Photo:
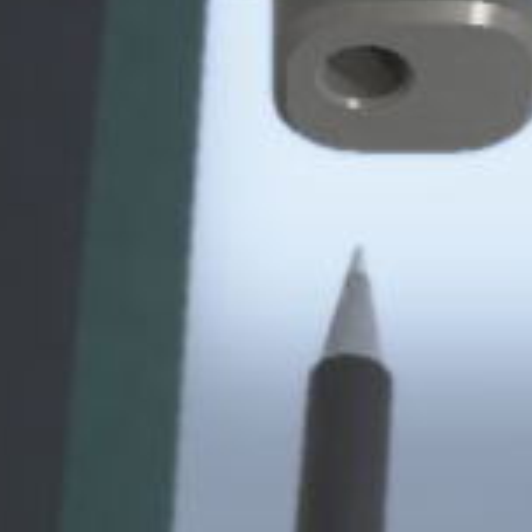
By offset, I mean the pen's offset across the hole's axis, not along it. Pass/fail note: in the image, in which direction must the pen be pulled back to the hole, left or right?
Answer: Right
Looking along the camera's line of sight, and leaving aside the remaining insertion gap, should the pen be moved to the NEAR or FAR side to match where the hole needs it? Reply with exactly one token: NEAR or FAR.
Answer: NEAR
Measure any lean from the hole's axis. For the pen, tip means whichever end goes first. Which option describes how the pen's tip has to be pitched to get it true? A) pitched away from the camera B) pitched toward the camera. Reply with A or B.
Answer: B
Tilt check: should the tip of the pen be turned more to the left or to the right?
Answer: left
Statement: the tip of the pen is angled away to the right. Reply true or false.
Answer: true
